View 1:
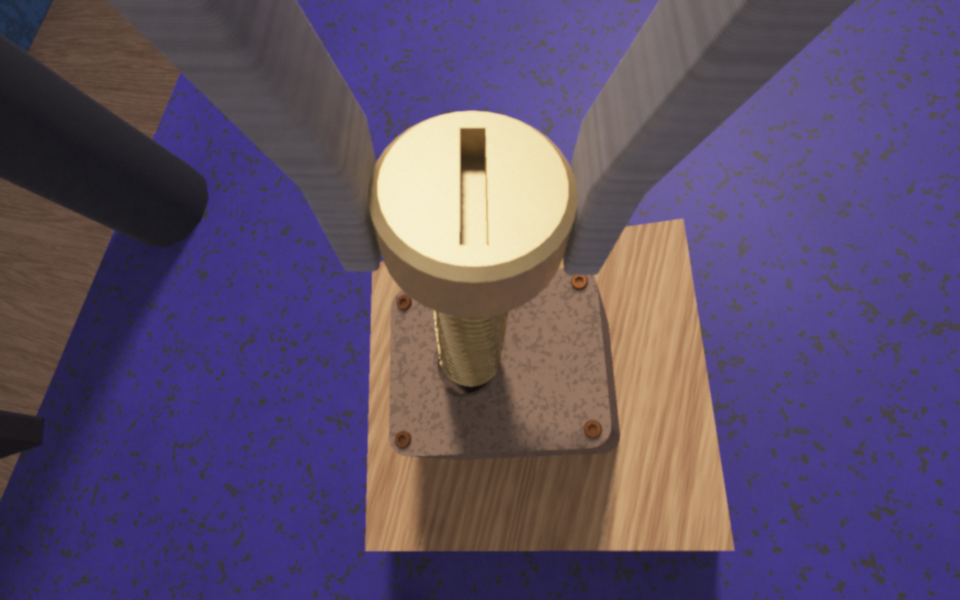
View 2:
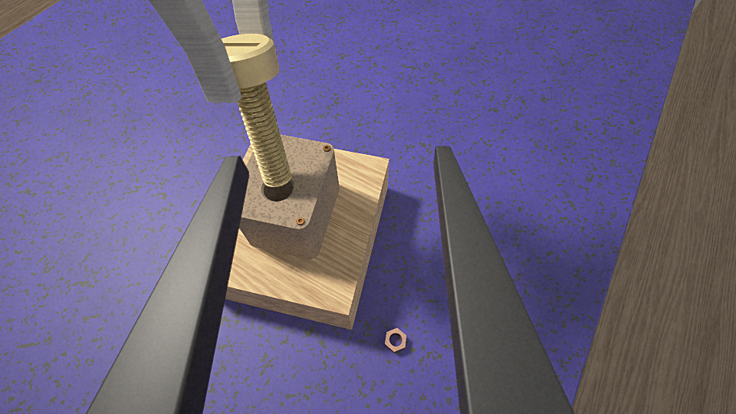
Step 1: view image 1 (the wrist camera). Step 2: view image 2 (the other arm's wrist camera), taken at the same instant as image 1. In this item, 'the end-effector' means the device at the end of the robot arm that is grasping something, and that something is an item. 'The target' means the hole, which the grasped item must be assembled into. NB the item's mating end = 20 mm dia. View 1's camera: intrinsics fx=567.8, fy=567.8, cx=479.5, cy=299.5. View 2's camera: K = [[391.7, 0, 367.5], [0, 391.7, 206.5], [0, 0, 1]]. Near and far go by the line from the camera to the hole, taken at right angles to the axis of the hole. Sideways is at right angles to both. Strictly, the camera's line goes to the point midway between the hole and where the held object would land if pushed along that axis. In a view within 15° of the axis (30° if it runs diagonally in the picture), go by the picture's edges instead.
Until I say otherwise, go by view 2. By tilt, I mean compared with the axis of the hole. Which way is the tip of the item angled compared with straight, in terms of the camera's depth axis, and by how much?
Toward the camera, 19°
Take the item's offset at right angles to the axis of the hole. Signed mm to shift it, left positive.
2.3 mm
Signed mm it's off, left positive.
-2.3 mm
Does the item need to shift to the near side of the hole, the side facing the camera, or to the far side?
near
